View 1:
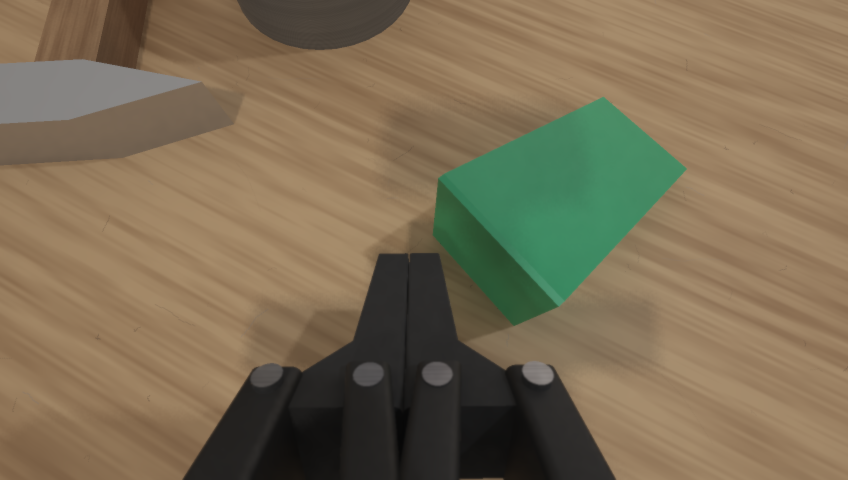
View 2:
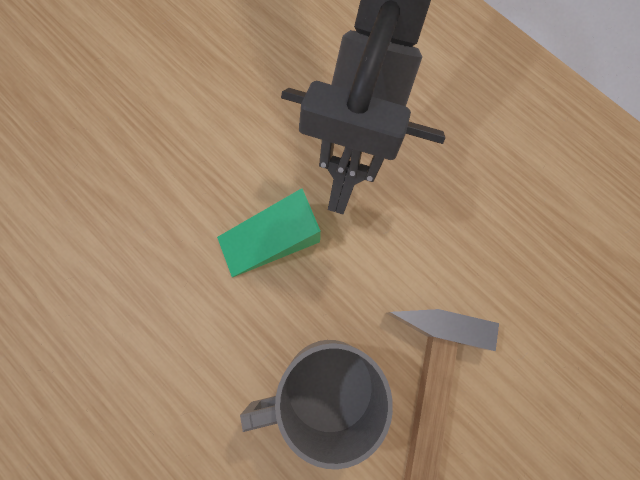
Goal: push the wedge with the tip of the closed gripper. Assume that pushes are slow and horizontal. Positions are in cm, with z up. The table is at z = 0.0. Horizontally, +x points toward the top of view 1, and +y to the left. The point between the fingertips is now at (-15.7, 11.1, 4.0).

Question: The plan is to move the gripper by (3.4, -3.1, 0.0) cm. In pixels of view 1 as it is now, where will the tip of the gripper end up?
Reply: (520, 164)

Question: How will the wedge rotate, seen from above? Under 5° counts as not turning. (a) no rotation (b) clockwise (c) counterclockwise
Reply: b
